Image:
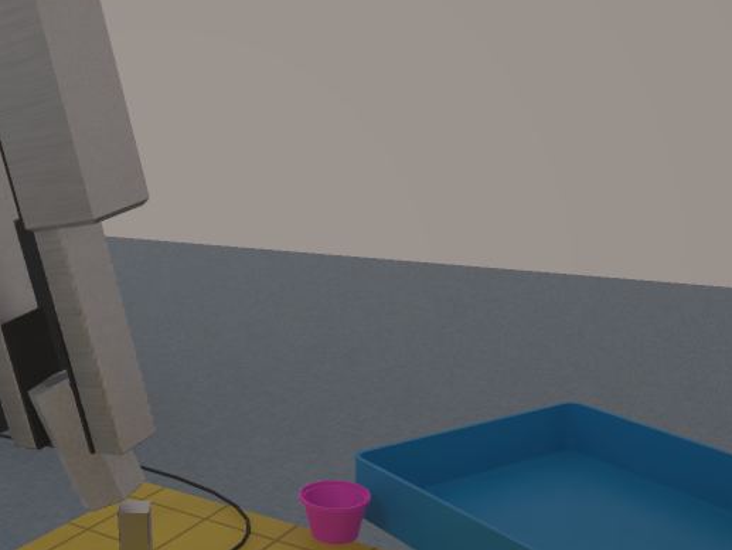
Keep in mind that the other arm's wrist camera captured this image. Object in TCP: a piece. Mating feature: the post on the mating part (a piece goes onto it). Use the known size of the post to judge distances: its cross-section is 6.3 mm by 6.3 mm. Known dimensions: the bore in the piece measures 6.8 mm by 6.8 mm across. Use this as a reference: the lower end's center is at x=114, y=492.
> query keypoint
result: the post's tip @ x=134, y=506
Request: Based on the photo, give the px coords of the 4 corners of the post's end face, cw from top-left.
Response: x=120, y=500, x=150, y=500, x=148, y=513, x=117, y=513
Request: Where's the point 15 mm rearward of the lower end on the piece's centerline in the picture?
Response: x=83, y=429
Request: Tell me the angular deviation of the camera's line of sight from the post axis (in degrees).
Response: 66
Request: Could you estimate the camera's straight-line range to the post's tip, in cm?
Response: 20.5 cm
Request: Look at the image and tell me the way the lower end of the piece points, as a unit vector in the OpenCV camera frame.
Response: [0.41, 0.90, 0.17]
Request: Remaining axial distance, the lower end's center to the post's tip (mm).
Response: 2.8 mm
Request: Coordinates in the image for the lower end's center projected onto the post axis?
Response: x=133, y=494
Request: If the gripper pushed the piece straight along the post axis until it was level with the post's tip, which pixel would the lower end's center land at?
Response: x=115, y=505
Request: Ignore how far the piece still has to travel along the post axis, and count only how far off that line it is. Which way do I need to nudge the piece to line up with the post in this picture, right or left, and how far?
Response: Right, 4.0 mm
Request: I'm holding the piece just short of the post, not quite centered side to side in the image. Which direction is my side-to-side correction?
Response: Rightward.
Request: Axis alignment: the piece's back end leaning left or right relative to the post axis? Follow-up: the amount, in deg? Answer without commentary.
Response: 21 degrees left
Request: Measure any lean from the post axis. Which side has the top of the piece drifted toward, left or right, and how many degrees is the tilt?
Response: Left, 21°
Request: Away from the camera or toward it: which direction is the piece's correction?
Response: Toward the camera.
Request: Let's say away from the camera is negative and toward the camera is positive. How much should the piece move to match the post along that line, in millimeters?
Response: +1.3 mm
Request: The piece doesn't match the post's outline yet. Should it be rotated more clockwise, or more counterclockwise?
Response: It should be rotated more clockwise.
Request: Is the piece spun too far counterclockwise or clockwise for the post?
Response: Counterclockwise
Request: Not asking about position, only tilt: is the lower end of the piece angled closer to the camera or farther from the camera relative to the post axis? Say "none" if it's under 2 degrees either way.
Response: closer
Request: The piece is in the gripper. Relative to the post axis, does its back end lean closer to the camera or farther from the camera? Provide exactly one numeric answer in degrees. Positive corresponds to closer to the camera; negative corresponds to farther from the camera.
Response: -4
